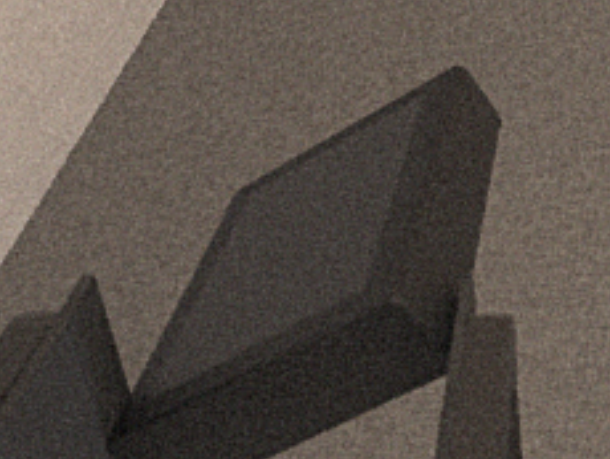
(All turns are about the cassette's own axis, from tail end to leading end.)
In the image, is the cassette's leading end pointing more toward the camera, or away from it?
away
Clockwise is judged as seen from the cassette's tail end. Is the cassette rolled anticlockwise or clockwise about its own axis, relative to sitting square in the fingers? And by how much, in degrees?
32 degrees anticlockwise
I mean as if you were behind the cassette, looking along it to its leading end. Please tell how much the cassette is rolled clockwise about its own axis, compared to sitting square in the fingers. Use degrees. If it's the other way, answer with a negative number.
-32
